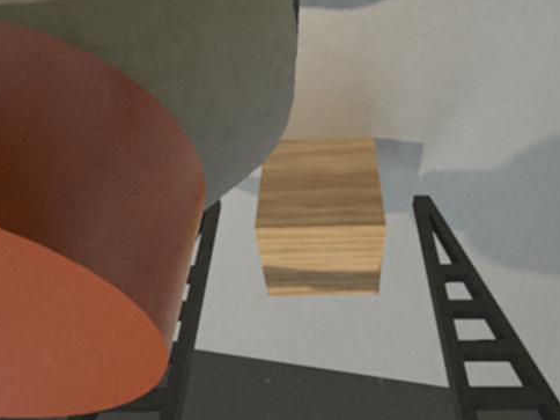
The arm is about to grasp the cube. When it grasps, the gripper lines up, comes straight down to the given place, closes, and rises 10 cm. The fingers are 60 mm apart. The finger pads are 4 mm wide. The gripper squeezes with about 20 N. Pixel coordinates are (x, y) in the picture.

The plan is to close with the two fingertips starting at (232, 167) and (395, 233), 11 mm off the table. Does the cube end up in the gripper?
Yes.
